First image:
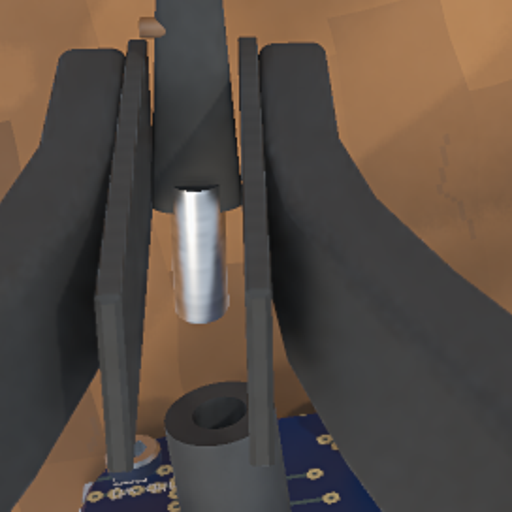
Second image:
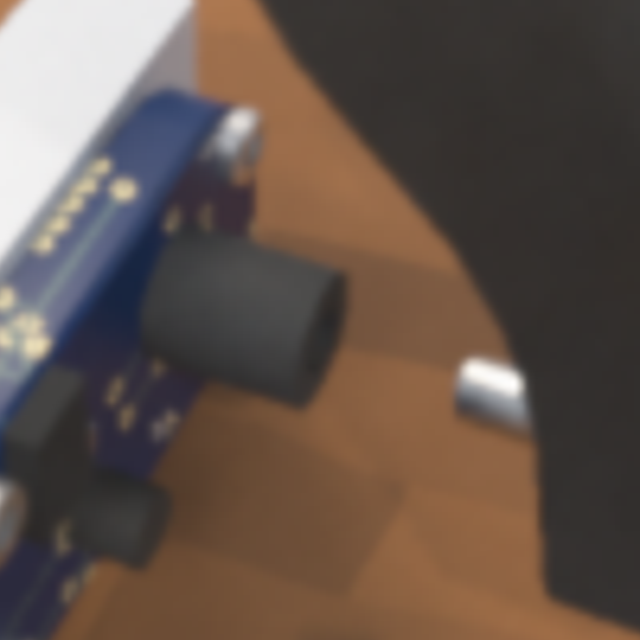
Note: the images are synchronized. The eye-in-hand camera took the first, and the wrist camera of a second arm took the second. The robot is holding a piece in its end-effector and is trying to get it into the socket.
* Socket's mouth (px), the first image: (219, 412)
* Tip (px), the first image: (201, 307)
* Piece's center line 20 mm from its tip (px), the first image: (194, 128)
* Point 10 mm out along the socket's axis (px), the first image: (204, 323)
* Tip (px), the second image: (468, 388)
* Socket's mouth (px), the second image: (322, 340)
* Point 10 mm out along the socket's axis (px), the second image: (445, 382)
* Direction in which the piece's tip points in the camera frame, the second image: [-0.85, -0.21, 0.48]
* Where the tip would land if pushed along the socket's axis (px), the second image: (322, 340)
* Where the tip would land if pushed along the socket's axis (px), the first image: (219, 413)
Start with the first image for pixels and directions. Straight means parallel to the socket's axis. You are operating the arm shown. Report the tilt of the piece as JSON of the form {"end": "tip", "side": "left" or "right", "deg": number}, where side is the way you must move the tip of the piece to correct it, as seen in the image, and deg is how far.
{"end": "tip", "side": "right", "deg": 6}
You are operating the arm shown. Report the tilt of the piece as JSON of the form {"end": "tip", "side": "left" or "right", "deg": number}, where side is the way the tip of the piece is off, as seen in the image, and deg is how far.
{"end": "tip", "side": "left", "deg": 6}
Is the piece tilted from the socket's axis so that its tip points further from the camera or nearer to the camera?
Further
